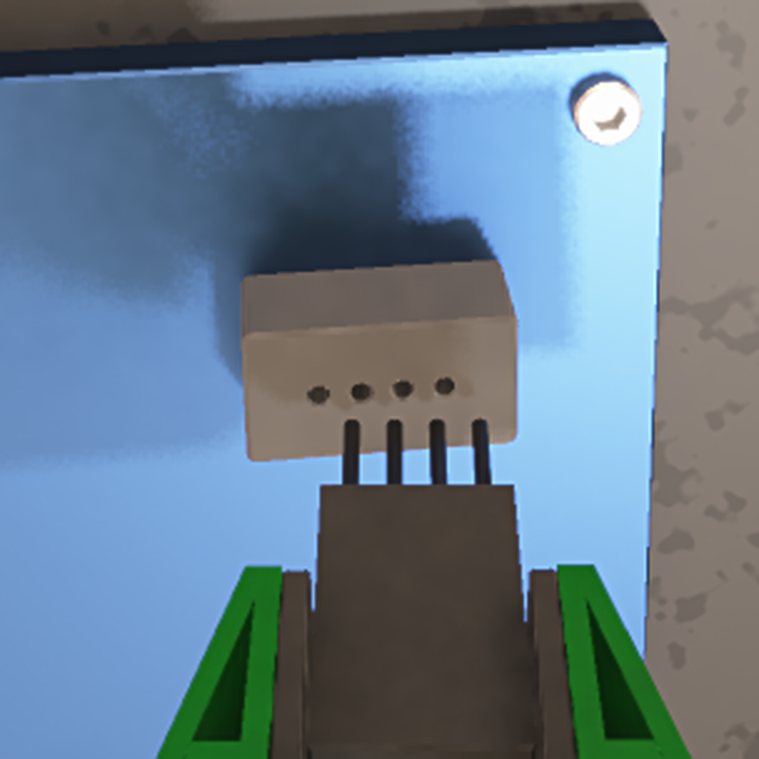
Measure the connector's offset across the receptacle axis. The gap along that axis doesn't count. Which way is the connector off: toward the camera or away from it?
Away from the camera, 2.0 mm.

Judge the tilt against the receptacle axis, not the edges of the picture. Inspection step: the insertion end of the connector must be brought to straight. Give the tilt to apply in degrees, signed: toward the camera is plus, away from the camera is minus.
-8°

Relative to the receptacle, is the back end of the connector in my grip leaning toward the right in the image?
No

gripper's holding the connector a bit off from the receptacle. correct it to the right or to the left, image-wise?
to the left
